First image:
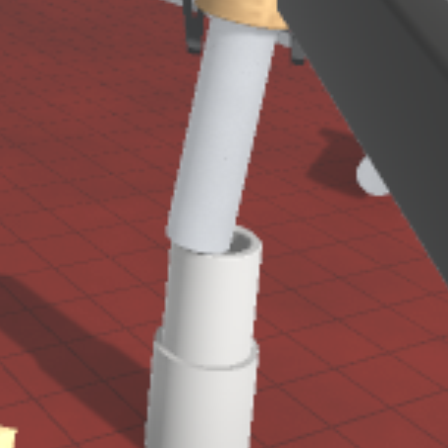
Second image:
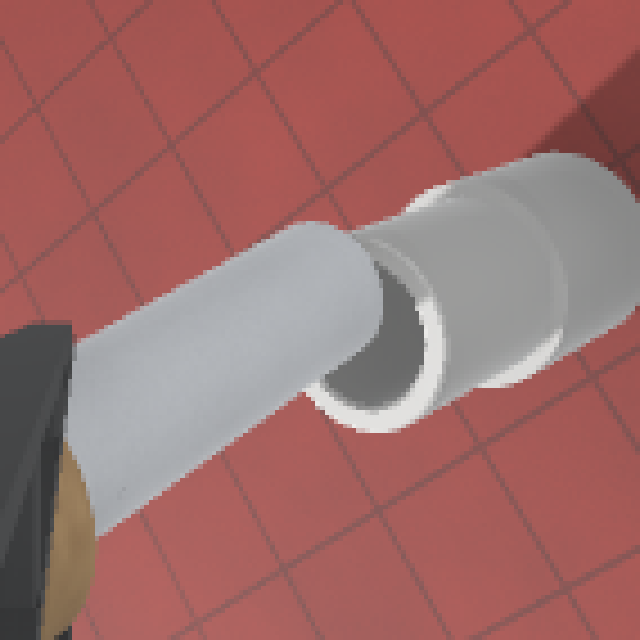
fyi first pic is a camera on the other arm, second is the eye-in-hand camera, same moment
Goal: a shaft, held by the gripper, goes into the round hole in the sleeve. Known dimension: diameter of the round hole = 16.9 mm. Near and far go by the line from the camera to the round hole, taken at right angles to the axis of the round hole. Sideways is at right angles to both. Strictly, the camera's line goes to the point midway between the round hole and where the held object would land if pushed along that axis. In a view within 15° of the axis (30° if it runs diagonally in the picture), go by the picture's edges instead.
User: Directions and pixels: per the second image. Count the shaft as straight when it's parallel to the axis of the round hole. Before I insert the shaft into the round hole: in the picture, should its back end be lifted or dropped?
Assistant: Lifted

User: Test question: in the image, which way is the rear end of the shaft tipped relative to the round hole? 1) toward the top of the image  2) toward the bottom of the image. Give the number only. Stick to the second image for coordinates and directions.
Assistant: 2

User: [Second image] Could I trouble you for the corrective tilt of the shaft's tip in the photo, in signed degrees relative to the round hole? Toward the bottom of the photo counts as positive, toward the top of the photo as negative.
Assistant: +6°

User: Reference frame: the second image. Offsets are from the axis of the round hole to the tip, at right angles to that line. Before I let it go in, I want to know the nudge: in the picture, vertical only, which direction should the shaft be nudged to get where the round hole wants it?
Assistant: Down

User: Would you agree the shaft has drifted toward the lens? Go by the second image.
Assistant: No
